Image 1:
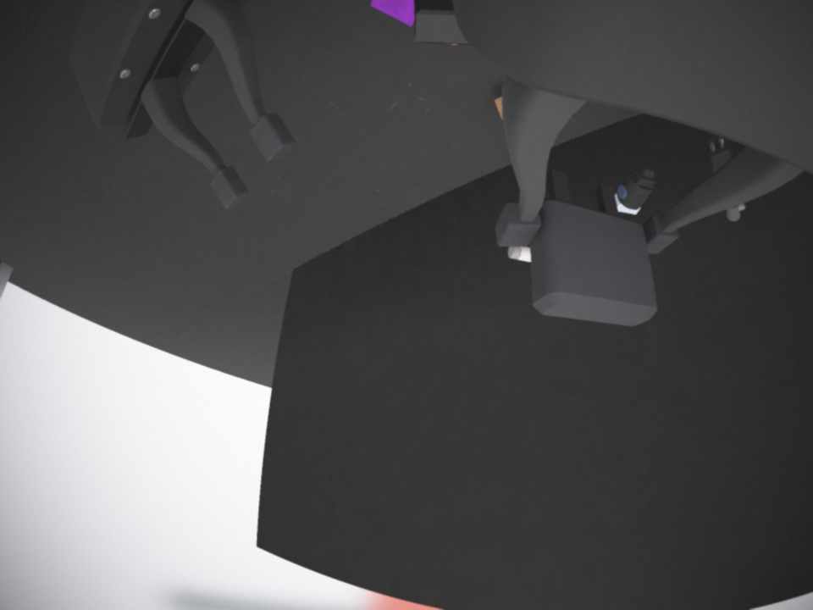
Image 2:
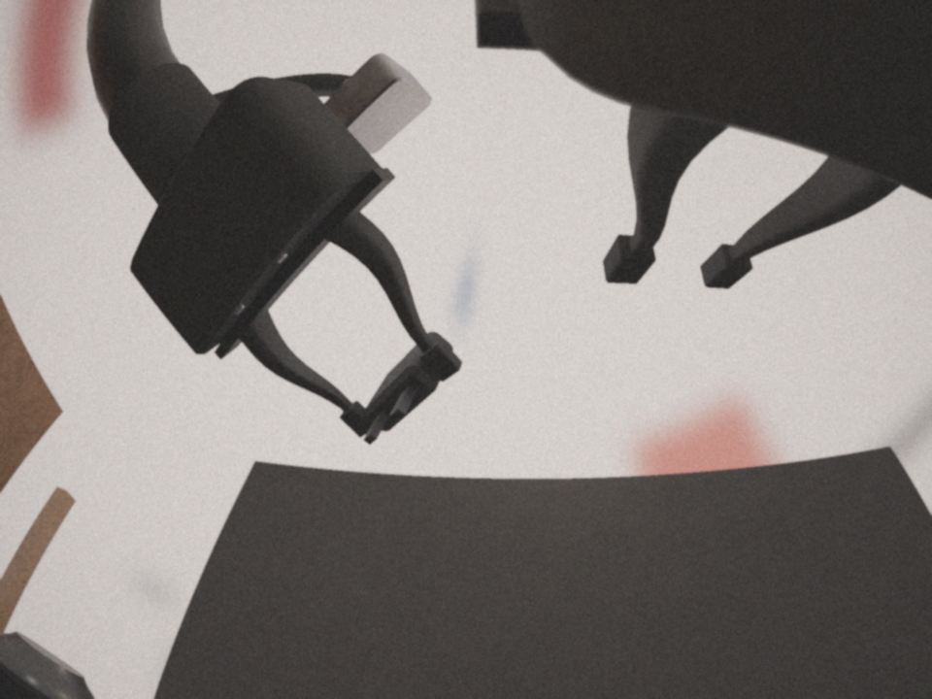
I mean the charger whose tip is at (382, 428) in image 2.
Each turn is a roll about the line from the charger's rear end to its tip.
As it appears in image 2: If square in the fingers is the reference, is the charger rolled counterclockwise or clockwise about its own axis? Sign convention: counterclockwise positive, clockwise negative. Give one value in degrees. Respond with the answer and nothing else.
8

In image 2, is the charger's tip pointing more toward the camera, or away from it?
toward
